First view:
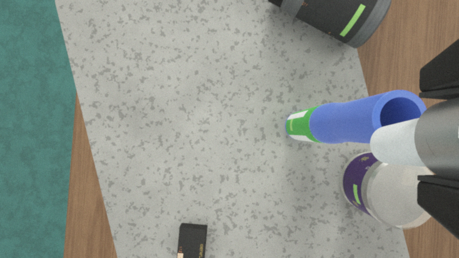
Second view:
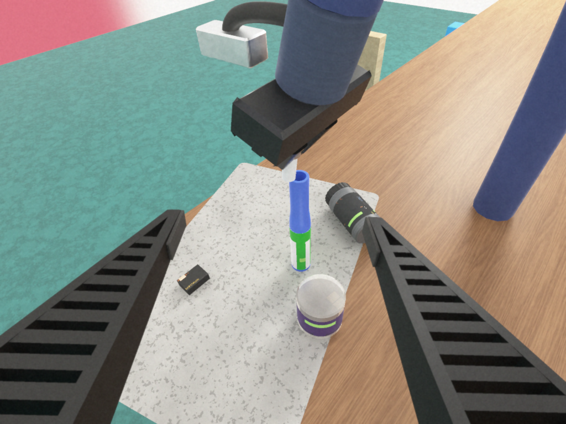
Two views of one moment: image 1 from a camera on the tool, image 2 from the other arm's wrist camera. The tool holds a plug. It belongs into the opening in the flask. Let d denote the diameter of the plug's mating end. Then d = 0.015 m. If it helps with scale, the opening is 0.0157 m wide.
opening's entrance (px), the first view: (400, 117)
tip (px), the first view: (388, 144)
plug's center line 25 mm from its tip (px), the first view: (442, 140)
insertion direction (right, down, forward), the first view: [0.00, 0.01, 1.00]
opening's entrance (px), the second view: (298, 176)
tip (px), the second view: (288, 177)
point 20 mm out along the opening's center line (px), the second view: (298, 160)
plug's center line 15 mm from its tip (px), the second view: (289, 165)
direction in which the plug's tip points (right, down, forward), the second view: [-0.03, 0.74, 0.68]
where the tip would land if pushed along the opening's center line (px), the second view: (288, 179)
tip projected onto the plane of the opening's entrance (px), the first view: (385, 144)

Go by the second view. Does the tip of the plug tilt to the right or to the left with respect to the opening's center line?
left

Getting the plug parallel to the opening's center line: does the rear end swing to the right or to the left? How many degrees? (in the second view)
left, 5.0 degrees

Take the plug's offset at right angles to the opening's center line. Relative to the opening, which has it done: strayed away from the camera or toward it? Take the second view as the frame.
toward

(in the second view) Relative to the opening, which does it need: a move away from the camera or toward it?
away

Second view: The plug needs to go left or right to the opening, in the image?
Right

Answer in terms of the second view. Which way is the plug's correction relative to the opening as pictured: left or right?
Right

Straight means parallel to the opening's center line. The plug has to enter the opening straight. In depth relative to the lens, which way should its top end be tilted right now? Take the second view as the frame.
Toward the lens

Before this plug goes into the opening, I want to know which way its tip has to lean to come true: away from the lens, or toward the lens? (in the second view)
Away from the lens

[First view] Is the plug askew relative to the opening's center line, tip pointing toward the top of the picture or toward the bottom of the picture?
down

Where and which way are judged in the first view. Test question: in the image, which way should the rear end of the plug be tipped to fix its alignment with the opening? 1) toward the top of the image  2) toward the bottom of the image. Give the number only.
2
